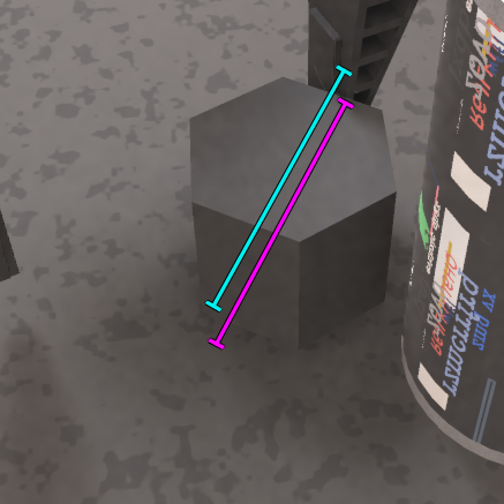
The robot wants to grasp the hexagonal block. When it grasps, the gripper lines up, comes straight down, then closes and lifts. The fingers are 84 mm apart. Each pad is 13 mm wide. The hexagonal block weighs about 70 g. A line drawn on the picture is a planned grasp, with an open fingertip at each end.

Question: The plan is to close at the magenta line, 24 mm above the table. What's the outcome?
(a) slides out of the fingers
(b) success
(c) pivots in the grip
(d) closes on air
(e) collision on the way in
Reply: b
